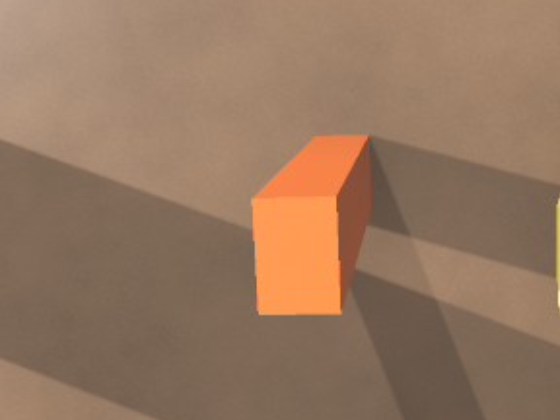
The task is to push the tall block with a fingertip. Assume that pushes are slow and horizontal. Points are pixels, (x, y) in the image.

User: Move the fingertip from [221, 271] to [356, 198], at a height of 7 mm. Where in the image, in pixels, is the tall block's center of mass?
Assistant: [325, 205]

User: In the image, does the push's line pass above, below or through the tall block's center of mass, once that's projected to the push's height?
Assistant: Below it

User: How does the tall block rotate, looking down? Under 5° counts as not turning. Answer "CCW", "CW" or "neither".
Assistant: CCW
